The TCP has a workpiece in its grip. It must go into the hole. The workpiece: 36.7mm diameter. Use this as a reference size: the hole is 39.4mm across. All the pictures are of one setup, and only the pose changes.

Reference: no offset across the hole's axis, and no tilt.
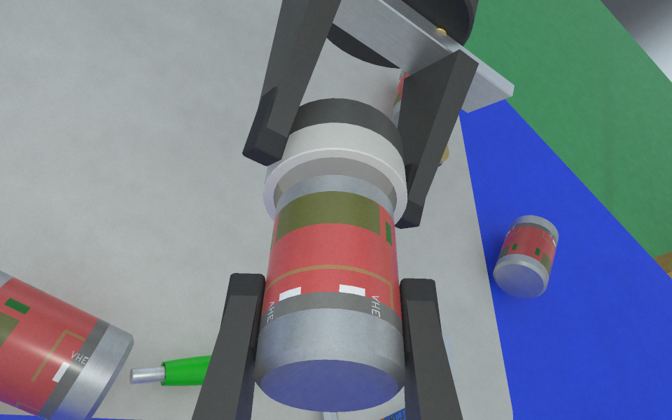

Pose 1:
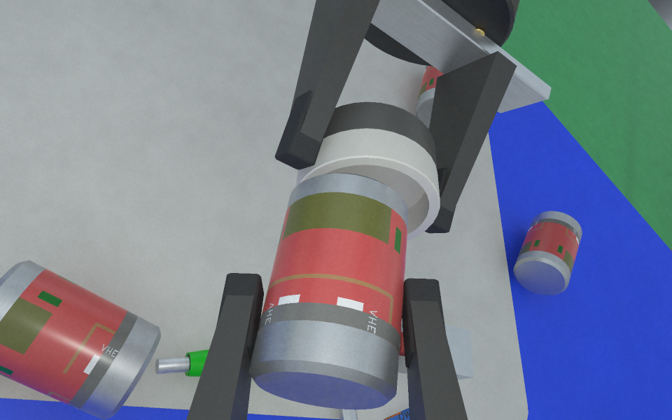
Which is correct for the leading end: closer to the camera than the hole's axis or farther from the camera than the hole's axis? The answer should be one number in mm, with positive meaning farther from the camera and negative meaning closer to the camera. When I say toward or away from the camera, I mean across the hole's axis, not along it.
-4
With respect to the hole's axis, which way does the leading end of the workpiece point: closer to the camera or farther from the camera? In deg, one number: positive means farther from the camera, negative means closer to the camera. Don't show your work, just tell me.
-4.7
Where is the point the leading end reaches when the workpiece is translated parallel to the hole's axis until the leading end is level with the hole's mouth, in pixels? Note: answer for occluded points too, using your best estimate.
(349, 200)

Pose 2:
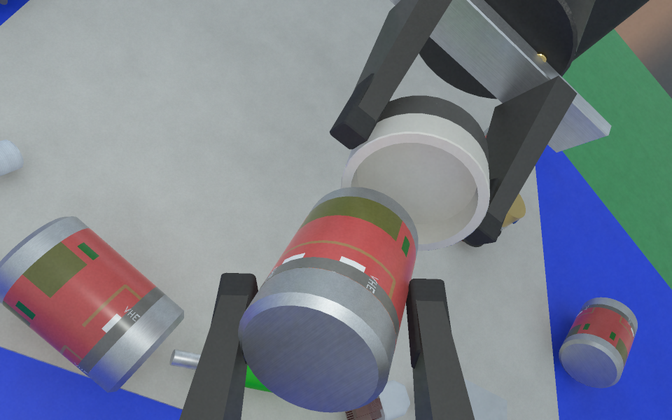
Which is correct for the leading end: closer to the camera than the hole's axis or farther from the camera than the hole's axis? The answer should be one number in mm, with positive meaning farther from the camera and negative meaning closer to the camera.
15
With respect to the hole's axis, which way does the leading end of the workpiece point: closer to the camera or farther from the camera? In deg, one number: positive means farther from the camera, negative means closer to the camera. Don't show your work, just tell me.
9.0
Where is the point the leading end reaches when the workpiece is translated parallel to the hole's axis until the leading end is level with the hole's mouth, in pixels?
(365, 223)

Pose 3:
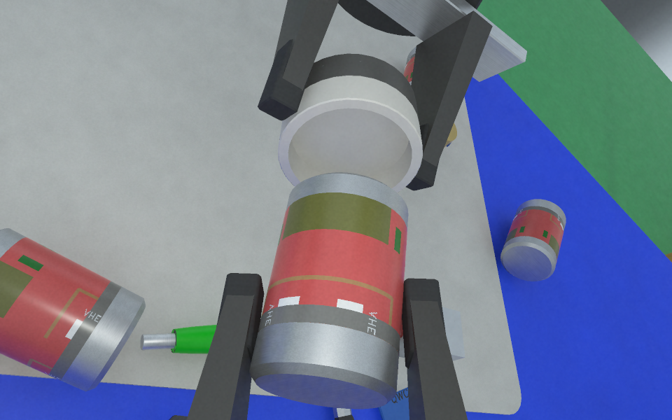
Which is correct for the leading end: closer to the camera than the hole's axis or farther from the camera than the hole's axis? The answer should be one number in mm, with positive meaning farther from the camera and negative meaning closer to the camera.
6
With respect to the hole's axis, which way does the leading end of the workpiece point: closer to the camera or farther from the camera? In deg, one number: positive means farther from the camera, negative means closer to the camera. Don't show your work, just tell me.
-8.7
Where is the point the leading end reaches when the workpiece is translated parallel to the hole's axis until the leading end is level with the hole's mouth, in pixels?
(348, 171)

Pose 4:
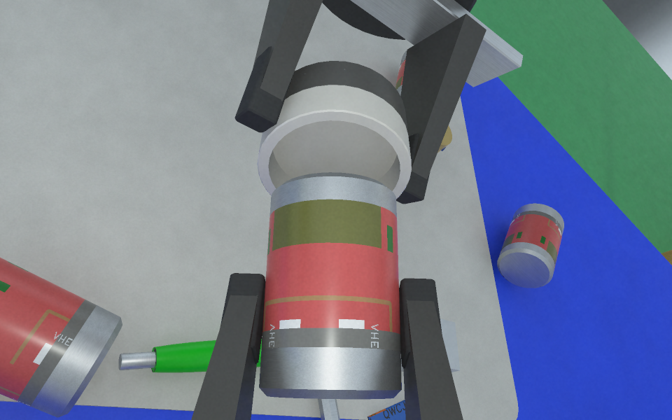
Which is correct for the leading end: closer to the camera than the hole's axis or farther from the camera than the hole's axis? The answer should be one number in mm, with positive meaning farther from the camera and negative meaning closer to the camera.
3
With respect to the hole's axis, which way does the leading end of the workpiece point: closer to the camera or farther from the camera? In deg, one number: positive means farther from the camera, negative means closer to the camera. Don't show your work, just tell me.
-21.7
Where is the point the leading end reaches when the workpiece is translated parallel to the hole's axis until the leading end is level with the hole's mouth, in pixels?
(334, 179)

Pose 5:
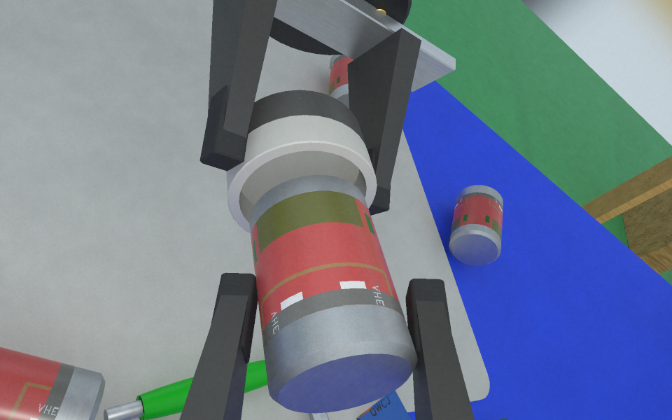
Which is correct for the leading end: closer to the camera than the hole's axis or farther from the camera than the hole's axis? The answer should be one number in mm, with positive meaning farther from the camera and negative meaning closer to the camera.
5
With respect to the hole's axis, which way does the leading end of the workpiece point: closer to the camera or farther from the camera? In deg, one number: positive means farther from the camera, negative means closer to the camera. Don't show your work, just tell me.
0.4
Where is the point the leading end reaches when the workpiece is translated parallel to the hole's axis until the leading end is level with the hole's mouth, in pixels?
(307, 208)

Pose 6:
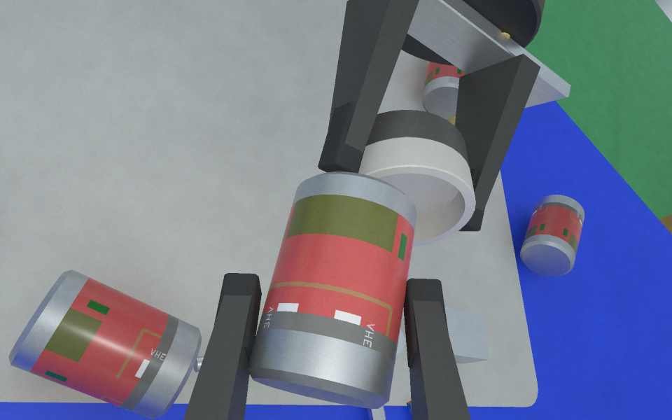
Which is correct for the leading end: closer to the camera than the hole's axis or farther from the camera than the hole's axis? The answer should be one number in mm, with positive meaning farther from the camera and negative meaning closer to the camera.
-15
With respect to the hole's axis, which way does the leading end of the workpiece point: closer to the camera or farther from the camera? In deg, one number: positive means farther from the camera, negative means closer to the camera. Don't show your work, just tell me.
-9.3
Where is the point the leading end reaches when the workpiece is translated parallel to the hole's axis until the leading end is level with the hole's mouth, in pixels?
(356, 185)

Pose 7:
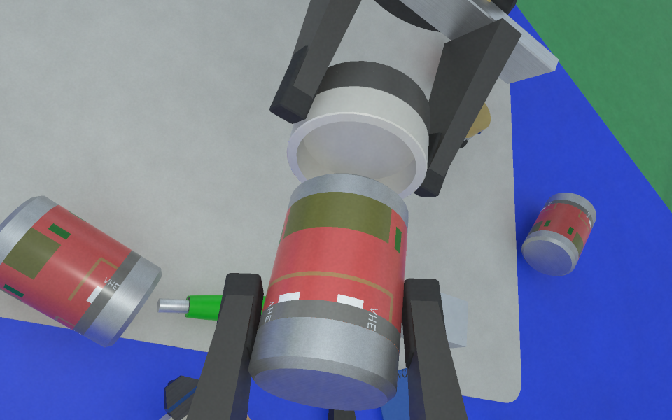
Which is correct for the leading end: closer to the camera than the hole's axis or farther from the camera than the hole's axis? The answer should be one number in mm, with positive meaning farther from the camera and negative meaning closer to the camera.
1
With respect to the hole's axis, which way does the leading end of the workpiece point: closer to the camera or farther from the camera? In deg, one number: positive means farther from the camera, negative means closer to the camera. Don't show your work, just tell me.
0.1
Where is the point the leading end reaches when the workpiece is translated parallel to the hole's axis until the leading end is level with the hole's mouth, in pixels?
(356, 168)
